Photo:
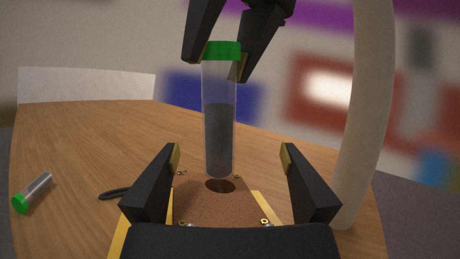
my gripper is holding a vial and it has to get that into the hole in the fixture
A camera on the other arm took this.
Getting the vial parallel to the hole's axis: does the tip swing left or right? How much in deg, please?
8 degrees left
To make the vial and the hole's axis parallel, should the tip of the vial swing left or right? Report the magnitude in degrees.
8 degrees left
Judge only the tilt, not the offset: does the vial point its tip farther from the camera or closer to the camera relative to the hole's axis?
Farther
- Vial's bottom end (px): [219, 172]
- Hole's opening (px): [220, 185]
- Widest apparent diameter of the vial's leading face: 27 px
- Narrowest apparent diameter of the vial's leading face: 14 px
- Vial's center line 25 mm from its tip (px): [218, 144]
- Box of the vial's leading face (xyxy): [205, 165, 232, 179]
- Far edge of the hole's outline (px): [221, 178]
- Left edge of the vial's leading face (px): [205, 171]
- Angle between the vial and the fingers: 21 degrees
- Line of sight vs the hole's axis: 62 degrees
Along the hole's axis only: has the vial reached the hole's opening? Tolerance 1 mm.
No
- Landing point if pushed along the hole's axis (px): [217, 184]
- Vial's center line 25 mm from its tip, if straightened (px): [223, 143]
